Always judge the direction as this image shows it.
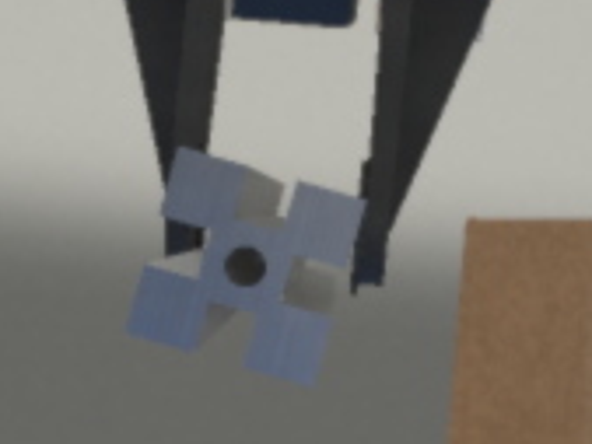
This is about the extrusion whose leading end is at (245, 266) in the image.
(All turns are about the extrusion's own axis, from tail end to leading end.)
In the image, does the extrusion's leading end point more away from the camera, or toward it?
toward

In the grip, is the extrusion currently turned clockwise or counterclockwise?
clockwise
